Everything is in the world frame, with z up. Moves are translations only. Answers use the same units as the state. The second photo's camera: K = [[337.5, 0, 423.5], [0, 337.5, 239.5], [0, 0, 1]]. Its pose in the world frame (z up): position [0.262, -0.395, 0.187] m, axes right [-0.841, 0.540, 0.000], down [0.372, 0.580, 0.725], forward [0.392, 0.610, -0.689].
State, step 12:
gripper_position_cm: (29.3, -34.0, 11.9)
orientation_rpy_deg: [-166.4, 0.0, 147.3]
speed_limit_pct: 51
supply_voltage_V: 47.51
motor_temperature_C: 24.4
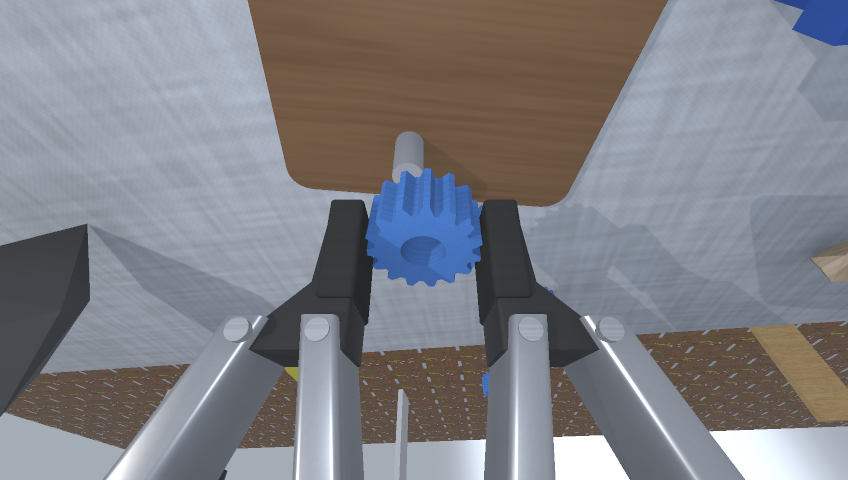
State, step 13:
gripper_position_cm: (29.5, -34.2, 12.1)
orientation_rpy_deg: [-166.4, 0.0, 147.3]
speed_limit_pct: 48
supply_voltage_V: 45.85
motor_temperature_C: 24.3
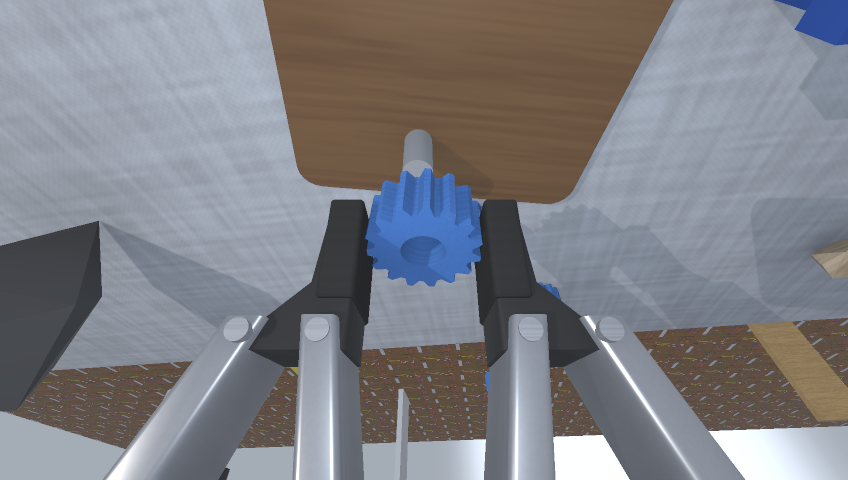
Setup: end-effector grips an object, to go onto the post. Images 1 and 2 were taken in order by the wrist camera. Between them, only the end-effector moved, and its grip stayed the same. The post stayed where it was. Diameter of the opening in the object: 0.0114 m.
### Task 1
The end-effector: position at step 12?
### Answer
(29.3, -34.0, 11.9)

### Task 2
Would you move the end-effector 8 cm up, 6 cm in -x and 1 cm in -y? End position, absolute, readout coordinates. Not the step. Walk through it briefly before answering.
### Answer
Now at (29.5, -34.2, 12.1)
Move by (-6.0, -1.0, 8.0)
x: 29.5 - 6.0 = 23.5
y: -34.2 - 1.0 = -35.2
z: 12.1 + 8.0 = 20.1
Answer: (23.5, -35.2, 20.1)
